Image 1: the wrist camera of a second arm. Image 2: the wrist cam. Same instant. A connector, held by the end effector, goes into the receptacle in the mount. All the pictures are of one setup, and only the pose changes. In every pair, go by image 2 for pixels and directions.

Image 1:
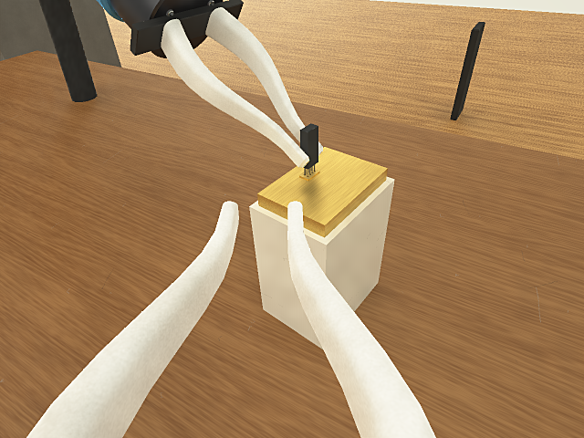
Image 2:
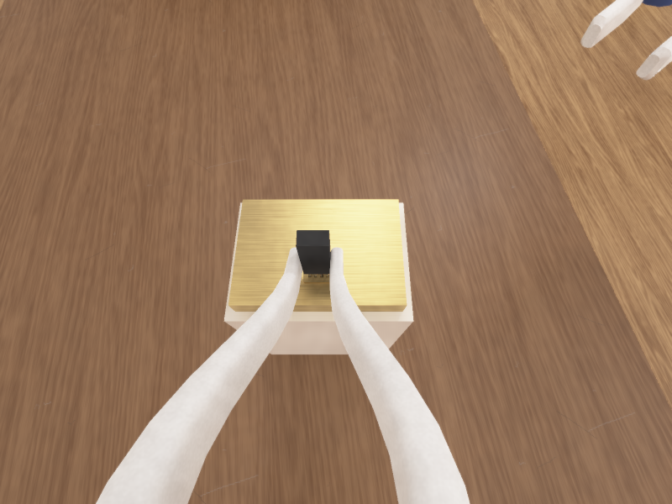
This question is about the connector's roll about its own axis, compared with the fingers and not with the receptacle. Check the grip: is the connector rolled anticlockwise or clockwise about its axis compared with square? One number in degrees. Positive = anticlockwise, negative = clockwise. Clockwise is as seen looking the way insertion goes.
0

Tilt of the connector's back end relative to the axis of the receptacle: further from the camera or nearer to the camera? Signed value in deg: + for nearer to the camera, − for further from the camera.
0
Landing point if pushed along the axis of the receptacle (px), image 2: [318, 273]

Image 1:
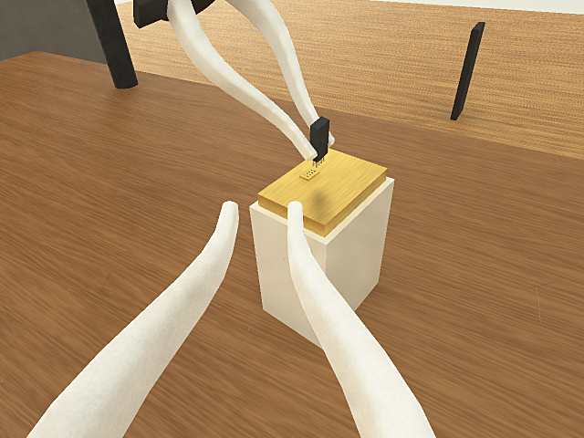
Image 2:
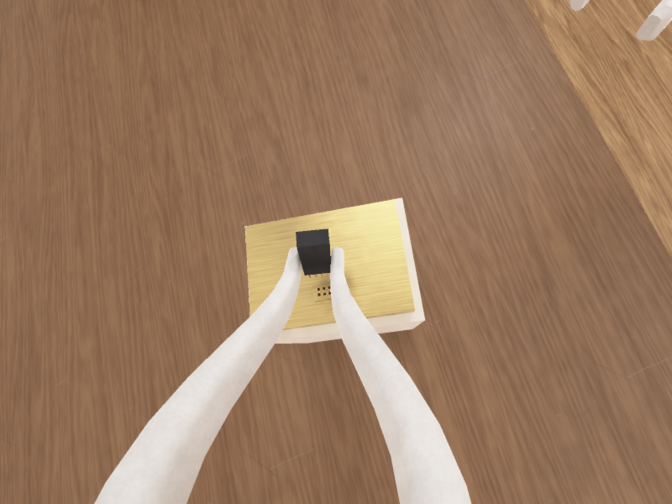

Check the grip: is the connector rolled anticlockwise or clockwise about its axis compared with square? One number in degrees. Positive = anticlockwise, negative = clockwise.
6

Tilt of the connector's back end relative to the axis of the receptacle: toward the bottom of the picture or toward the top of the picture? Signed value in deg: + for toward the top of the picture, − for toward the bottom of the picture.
10
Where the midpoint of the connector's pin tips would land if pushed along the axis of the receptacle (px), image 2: [323, 277]

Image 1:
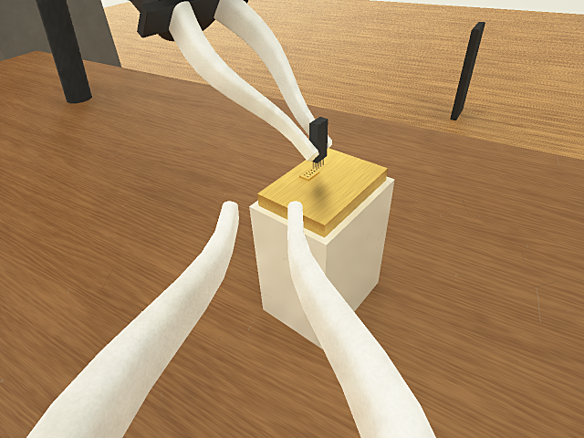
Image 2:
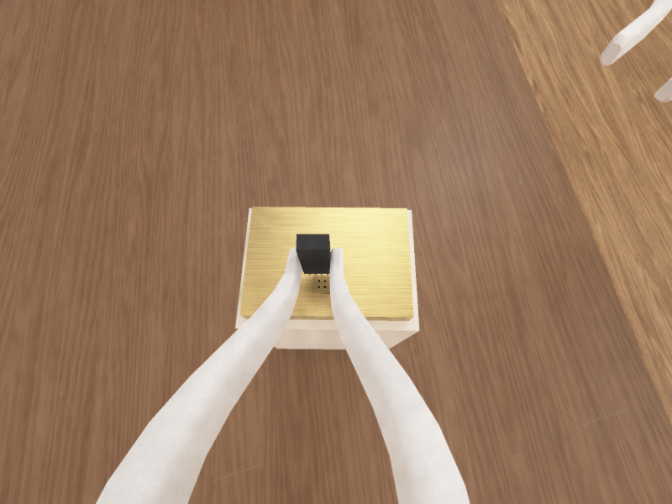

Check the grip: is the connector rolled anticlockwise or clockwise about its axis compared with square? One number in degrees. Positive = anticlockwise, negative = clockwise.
0

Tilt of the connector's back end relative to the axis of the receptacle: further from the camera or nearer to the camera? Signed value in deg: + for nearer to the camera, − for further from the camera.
0
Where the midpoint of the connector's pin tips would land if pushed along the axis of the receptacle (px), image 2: [319, 274]

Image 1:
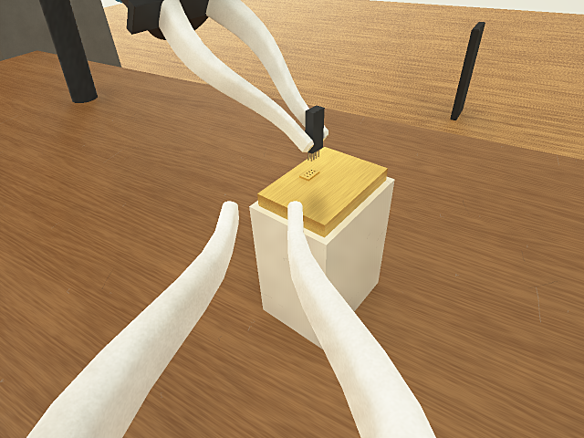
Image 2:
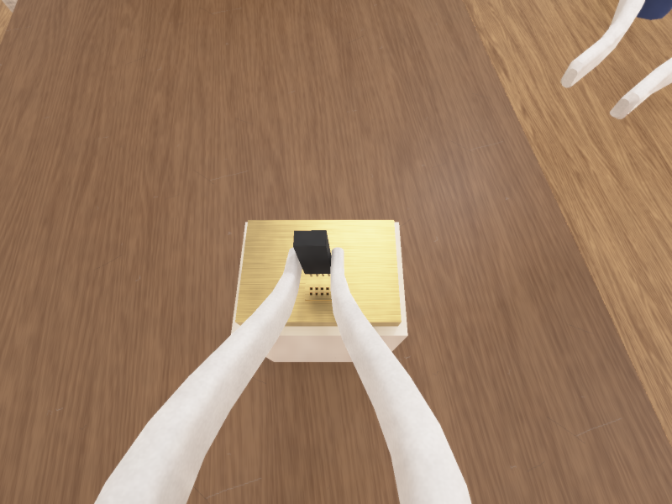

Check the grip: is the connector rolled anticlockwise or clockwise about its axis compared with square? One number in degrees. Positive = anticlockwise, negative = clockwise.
0
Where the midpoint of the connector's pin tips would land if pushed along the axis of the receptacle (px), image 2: [321, 283]
